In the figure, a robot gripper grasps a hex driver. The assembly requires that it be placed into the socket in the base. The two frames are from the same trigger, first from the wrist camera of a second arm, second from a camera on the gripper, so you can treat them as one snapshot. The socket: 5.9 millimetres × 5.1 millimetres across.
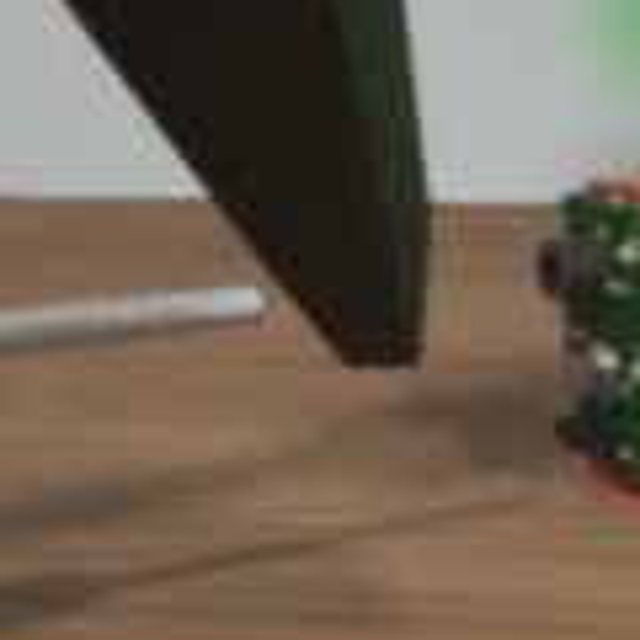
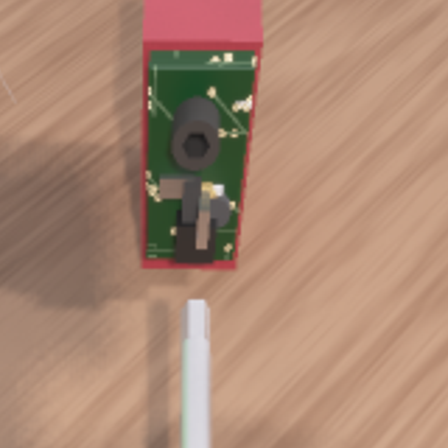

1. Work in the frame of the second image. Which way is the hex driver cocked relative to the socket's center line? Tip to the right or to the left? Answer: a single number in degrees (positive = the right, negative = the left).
0
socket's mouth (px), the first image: [550, 270]
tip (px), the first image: [258, 305]
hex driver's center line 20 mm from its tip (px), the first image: [109, 322]
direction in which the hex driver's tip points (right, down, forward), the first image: [0.85, -0.14, 0.51]
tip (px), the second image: [195, 309]
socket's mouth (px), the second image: [196, 146]
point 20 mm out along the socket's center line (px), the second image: [196, 211]
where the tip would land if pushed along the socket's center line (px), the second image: [196, 147]
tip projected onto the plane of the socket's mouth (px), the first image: [550, 271]
